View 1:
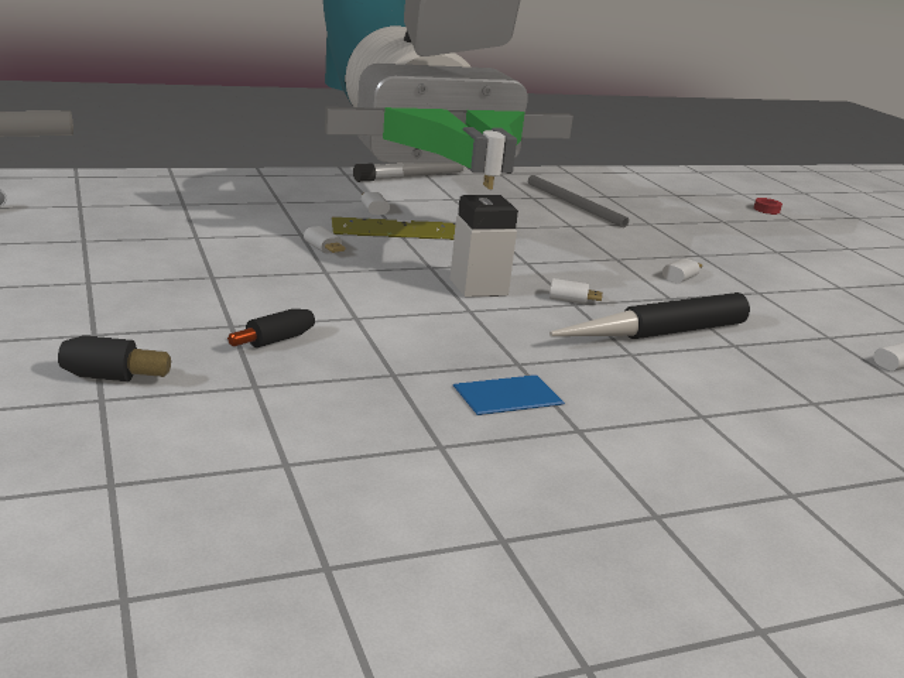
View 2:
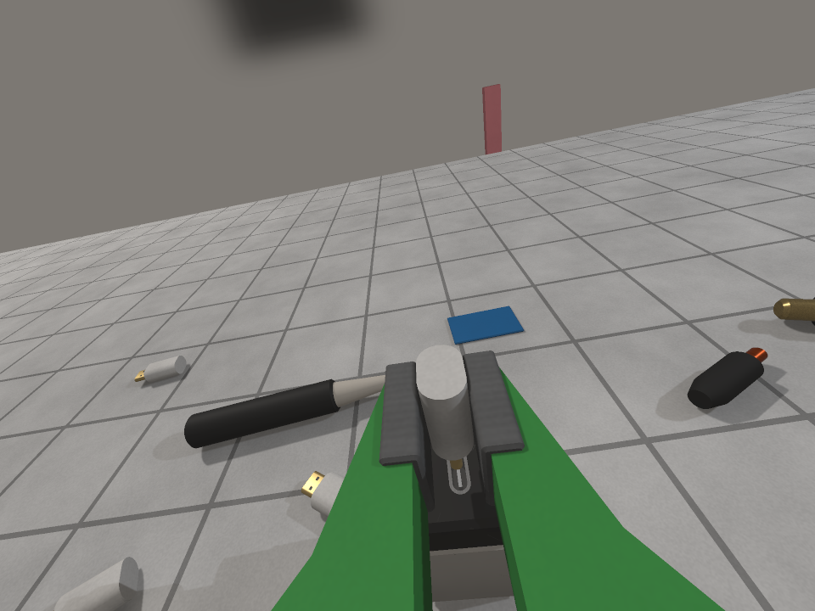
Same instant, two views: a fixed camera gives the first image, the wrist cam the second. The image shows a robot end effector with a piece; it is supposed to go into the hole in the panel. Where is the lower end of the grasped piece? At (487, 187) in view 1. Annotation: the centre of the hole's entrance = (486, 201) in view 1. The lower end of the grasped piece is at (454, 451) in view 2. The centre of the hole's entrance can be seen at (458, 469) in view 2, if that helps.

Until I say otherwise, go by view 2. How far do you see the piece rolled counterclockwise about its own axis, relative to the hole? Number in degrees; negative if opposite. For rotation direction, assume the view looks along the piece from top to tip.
0

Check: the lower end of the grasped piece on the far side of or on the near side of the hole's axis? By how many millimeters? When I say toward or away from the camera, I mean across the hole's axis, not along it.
0 mm

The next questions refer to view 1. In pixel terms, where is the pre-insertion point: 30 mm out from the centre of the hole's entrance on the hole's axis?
(493, 137)

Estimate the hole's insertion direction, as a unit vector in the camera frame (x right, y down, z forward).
[-0.10, 0.90, 0.42]

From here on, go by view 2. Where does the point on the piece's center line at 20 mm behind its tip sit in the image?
(443, 387)

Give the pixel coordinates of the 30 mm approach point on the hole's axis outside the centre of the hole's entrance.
(441, 377)

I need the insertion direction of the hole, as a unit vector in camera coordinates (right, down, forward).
[0.18, 0.81, 0.56]

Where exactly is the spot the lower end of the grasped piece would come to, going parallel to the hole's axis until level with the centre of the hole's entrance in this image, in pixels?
(458, 468)

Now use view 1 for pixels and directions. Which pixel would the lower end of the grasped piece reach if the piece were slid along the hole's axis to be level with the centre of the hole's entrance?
(486, 201)
